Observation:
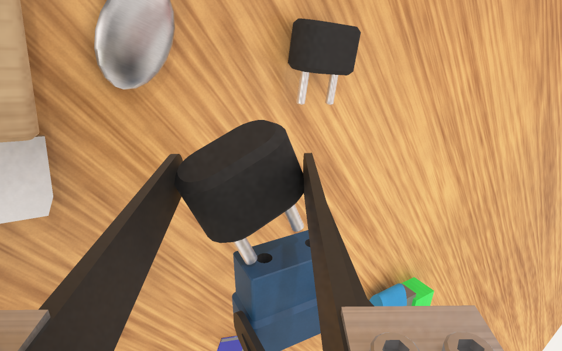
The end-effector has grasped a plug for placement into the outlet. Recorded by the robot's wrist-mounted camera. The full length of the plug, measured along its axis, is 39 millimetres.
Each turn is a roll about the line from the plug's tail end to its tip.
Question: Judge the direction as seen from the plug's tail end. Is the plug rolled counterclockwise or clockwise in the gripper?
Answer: counterclockwise
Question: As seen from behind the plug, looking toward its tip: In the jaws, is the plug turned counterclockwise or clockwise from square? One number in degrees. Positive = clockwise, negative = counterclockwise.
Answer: -29
